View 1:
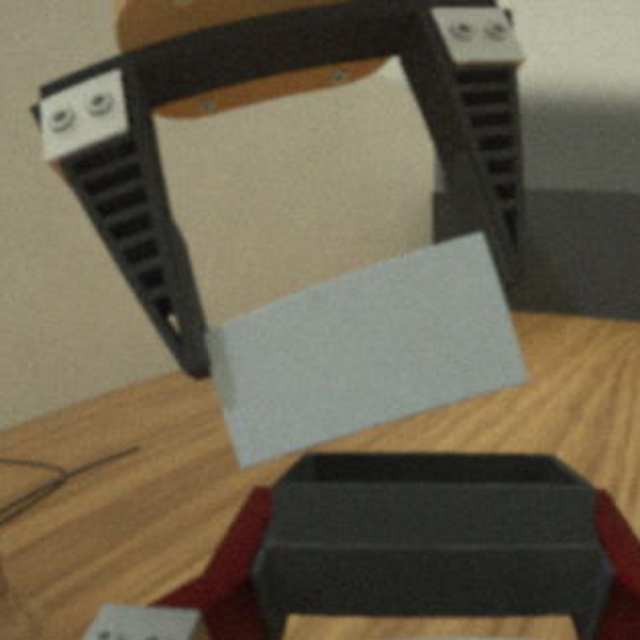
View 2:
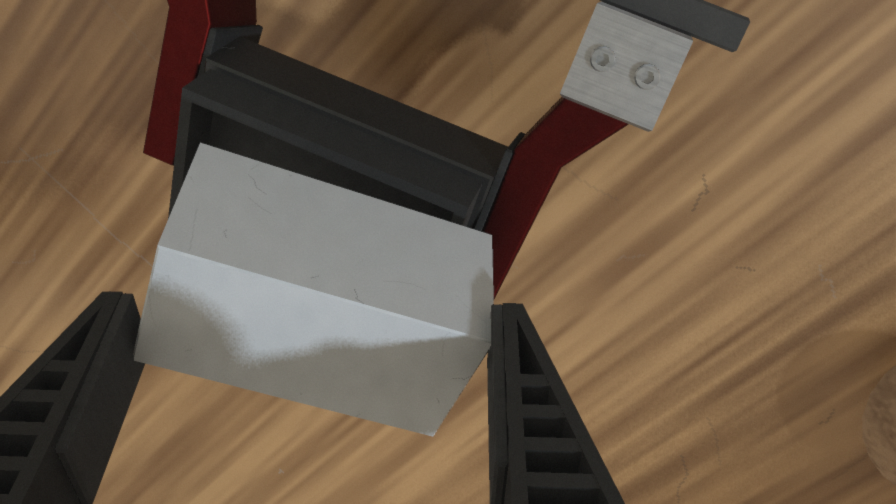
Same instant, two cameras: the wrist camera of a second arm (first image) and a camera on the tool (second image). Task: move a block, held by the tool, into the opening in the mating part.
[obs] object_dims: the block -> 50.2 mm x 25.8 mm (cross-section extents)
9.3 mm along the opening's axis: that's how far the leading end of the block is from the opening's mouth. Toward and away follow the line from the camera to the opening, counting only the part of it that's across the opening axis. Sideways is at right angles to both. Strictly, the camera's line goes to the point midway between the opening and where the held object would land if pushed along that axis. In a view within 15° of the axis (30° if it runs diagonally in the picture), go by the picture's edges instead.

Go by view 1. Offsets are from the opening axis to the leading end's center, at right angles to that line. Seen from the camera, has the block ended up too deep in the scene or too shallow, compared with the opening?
Too shallow
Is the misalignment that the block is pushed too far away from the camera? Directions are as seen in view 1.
No
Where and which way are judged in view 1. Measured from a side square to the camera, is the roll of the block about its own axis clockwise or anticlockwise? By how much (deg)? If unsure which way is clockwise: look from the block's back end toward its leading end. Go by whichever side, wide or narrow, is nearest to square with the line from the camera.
10° clockwise
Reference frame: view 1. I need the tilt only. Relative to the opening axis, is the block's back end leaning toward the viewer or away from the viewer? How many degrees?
5° away
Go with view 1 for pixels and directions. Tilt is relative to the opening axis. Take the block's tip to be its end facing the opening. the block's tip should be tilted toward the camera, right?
no
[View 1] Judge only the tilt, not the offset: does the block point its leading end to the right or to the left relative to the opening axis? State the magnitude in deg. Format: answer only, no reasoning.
17° right
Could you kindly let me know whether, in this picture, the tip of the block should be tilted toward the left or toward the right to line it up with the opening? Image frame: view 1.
The tip should be tilted toward the left.
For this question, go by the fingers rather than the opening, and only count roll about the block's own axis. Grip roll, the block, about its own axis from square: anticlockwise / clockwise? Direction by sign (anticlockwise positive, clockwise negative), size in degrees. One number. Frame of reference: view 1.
-20
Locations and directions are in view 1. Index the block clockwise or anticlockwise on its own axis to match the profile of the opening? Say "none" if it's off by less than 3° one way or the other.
anticlockwise
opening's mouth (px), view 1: (432,466)
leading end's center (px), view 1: (390,420)
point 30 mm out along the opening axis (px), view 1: (434,309)
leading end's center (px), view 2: (330,243)
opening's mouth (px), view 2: (307,216)
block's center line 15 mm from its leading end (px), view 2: (318,305)
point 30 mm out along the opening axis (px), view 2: (227,307)
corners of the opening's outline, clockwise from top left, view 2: (191,102), (453,212), (415,322), (177,219)
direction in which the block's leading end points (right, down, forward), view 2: [0.02, -0.66, 0.75]
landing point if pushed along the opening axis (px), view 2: (350,217)
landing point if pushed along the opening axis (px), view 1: (390,470)
